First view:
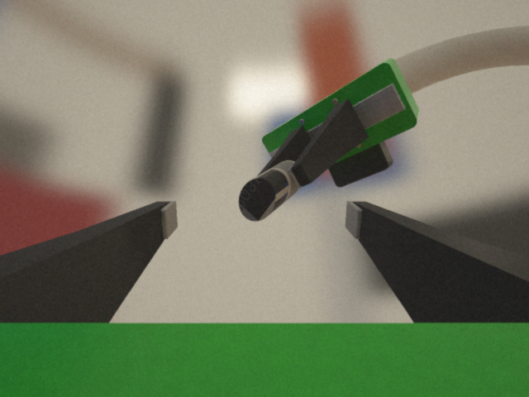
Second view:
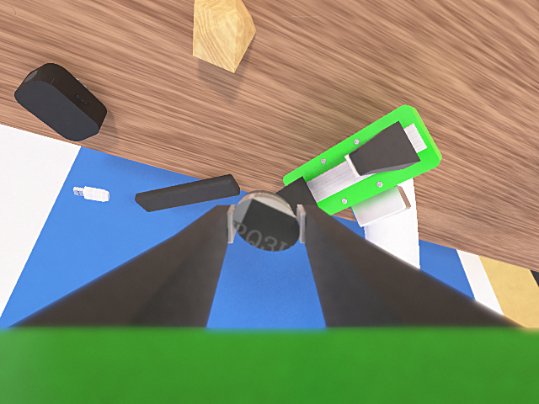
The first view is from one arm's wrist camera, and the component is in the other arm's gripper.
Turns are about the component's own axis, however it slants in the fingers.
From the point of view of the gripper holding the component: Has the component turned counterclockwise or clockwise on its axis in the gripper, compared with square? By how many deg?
24° clockwise

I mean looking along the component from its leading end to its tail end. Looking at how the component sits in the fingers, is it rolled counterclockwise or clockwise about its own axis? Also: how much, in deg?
24° counterclockwise

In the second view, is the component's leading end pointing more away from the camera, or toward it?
away
